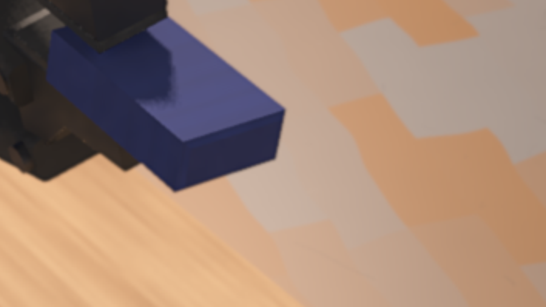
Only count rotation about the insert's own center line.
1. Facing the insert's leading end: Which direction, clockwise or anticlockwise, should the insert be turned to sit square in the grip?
Anticlockwise

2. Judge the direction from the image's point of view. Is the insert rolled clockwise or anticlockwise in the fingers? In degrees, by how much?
16° clockwise
